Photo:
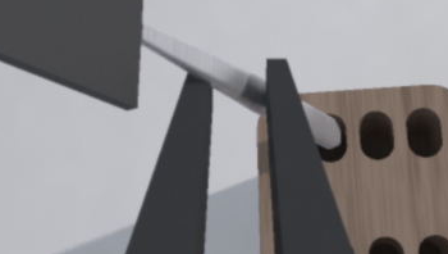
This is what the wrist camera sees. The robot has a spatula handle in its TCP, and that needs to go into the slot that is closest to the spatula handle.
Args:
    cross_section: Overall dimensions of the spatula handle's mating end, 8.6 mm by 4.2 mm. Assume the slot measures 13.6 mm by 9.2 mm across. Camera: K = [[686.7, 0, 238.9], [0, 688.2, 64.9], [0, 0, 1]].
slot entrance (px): (329, 137)
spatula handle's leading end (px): (336, 136)
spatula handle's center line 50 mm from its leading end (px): (233, 82)
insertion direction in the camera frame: [0.18, 0.29, 0.94]
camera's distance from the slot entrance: 19.1 cm
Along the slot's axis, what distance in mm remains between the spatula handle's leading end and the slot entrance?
Can't tell exactly when looking along the axis: about 0 to 17 mm. A look from the side would help.
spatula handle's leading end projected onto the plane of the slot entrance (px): (336, 137)
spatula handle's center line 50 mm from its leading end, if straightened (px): (323, 89)
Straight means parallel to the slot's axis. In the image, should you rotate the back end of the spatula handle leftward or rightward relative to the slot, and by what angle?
Rightward, 23.1°
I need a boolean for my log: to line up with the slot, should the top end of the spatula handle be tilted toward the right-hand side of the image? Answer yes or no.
yes
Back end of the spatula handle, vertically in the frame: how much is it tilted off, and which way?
4.2°, up
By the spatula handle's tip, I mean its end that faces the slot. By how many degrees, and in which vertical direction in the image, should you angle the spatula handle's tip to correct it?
4.2° up
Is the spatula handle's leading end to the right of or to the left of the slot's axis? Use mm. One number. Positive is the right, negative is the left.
1.8
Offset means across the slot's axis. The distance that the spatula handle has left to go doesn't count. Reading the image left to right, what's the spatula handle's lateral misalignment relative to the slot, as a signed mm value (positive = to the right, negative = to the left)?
+1.8 mm
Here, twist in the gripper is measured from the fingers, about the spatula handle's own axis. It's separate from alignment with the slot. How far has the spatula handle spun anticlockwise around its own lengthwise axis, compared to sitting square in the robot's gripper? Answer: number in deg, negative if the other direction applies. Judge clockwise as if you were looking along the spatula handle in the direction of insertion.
0.5
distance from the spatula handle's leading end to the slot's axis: 1.8 mm
